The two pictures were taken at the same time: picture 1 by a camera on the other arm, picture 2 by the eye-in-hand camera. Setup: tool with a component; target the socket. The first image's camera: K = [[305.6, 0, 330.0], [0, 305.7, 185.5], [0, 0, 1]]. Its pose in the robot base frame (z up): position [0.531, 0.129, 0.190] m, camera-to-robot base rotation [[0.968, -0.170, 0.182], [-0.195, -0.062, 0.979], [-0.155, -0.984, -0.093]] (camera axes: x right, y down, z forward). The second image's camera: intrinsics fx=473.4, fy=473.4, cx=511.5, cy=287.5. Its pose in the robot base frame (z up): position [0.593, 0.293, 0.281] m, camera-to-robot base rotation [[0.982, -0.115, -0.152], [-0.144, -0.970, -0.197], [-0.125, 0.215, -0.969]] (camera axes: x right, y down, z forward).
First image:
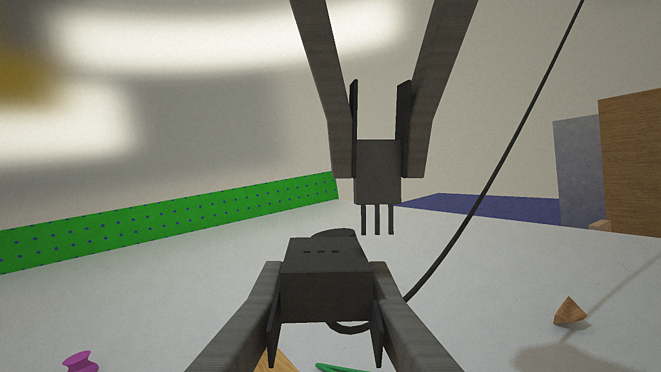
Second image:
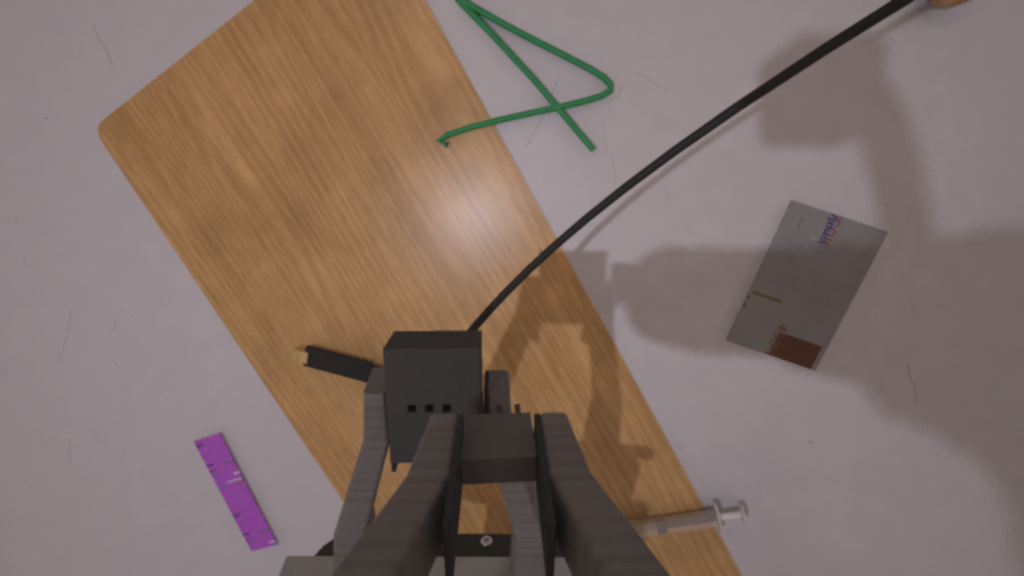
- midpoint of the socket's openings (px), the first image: [321, 251]
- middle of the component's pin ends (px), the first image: [377, 234]
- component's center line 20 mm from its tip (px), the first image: [376, 180]
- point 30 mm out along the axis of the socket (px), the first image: [320, 166]
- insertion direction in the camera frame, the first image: [0.00, 0.99, 0.11]
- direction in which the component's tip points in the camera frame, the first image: [0.01, 1.00, 0.01]
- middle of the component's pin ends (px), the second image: [499, 407]
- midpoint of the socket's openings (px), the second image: [429, 408]
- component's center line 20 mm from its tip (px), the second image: [499, 439]
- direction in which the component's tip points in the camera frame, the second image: [-0.02, -0.14, 0.99]
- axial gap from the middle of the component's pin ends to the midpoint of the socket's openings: 4.9 mm
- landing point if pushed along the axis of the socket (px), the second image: [499, 399]
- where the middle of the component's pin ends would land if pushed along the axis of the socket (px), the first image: [377, 247]
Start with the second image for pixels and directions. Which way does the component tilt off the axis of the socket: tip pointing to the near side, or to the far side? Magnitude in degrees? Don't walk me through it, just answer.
far side, 6 degrees
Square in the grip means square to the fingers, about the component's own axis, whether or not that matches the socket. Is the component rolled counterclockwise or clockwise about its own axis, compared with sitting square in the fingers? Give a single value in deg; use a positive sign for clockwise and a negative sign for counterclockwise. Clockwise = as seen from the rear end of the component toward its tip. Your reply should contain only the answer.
-2
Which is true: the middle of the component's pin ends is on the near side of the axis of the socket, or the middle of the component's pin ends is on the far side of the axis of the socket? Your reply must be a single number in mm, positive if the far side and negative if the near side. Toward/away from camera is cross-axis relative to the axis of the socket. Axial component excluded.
-5.9
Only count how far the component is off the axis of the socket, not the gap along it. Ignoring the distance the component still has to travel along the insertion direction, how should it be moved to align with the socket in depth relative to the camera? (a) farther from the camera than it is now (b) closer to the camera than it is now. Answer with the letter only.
a
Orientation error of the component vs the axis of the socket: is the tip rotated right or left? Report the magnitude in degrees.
right, 1 degree
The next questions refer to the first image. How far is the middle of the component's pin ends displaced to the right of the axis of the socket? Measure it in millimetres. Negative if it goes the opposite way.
20.1
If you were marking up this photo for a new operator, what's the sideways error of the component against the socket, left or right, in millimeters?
Right, 20.1 mm
